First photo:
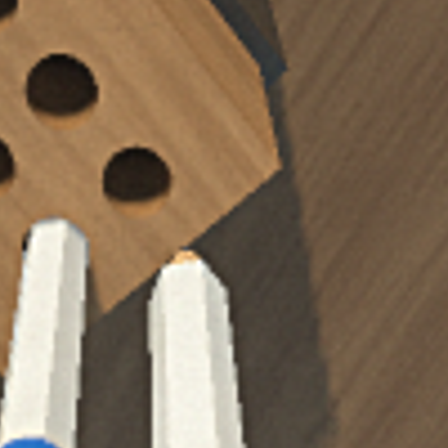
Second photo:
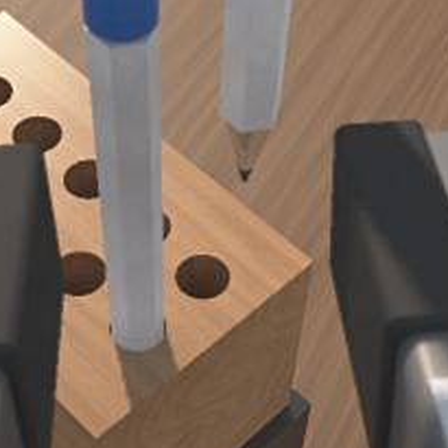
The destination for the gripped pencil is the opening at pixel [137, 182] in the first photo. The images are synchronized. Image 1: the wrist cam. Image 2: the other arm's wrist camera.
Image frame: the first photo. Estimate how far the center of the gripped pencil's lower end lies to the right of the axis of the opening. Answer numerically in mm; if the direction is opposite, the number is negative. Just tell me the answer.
5

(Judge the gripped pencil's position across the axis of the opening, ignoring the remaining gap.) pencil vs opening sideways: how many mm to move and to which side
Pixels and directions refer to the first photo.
5 mm, left

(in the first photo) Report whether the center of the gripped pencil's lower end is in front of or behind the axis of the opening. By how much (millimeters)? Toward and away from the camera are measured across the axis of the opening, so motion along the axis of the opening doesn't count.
0 mm

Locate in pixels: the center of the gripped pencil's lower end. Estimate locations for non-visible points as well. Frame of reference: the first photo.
(184, 249)

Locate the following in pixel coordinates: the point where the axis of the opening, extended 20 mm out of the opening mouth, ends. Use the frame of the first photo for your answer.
(137, 240)

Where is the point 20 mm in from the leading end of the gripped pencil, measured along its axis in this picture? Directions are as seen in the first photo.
(189, 319)

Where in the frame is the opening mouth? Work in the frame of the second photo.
(202, 276)

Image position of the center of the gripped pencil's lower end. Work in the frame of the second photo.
(244, 180)

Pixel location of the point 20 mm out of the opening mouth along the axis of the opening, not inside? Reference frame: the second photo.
(205, 194)

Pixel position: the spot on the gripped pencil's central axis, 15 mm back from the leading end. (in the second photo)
(250, 103)

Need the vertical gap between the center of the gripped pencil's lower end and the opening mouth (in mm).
23

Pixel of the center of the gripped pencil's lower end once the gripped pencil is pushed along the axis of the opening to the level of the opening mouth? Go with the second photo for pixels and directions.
(237, 275)

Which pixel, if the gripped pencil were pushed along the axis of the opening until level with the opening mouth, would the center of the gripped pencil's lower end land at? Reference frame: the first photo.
(180, 183)

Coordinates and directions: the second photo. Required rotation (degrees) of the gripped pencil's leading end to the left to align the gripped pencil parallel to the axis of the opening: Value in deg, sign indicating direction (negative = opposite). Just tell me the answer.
0

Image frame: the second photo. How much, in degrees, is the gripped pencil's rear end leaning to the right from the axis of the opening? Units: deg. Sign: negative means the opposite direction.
0

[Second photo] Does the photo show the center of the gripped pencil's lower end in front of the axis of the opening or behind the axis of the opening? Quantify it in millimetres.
1 mm behind

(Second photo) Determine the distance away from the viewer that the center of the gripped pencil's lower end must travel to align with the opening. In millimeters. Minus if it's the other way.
-1
